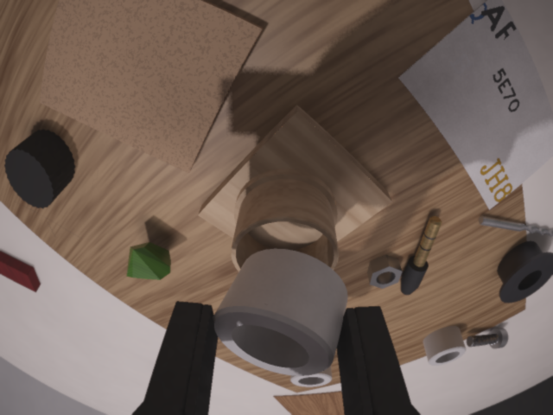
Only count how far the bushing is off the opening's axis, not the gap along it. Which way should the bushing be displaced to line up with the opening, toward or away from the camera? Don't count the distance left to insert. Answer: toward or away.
away
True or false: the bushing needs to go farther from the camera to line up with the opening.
True
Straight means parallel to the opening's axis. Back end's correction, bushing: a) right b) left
a
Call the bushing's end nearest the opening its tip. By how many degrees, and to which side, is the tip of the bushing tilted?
17° to the right
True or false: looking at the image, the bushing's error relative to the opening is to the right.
True
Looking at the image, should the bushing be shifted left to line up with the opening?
Yes
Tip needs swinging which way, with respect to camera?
Toward the camera.
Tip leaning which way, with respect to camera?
Away from the camera.
